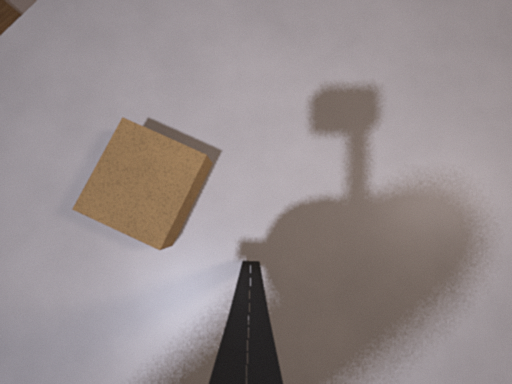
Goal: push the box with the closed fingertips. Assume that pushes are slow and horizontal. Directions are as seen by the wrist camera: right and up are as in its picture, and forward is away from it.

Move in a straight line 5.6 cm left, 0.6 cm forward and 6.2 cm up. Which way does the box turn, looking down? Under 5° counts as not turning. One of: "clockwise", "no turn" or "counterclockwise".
counterclockwise

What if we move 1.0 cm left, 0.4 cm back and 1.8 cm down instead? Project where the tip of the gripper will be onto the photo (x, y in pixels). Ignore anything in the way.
(236, 290)

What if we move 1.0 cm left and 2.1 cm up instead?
(236, 235)

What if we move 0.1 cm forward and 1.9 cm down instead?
(250, 288)
